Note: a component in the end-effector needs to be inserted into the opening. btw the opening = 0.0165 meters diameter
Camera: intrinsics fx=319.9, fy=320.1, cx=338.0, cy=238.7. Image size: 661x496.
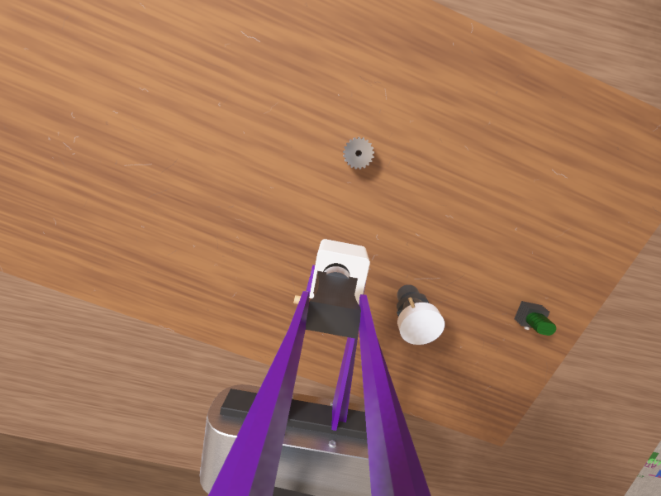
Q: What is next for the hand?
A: Shift the component 7 mm to the far side. Then slide it straight in.

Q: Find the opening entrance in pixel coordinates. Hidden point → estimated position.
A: [336, 276]

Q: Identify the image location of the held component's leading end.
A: [335, 280]

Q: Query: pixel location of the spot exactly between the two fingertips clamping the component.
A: [334, 301]

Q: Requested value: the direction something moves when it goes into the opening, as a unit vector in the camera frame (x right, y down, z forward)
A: [0.01, -0.22, 0.98]

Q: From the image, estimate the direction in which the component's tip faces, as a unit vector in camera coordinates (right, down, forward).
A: [0.01, -0.21, 0.98]

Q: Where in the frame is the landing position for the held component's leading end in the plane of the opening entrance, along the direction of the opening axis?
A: [336, 265]
